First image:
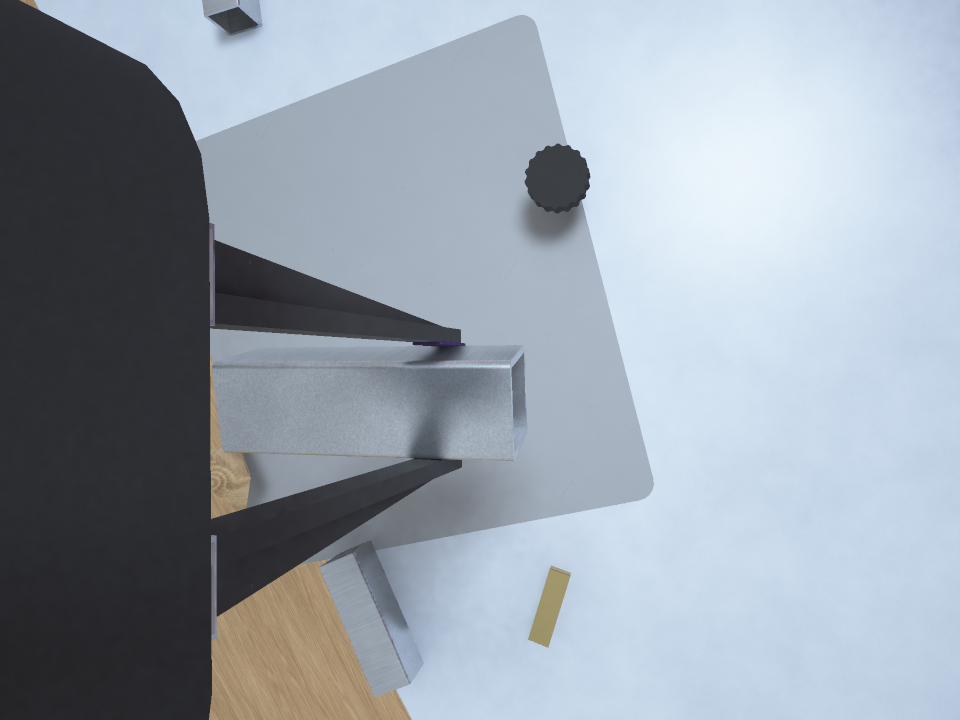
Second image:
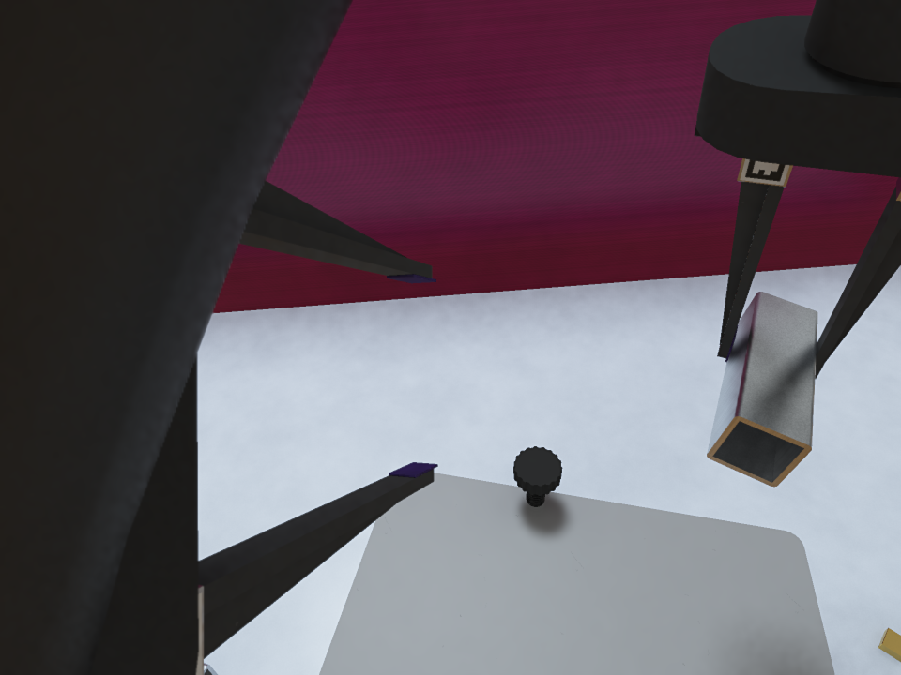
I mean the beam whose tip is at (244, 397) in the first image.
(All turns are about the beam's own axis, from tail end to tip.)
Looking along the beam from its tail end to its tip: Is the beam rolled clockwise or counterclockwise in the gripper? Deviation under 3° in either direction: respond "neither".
counterclockwise

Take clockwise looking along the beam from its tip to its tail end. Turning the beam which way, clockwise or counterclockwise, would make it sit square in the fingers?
counterclockwise

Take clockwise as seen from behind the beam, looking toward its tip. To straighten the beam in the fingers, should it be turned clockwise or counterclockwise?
clockwise
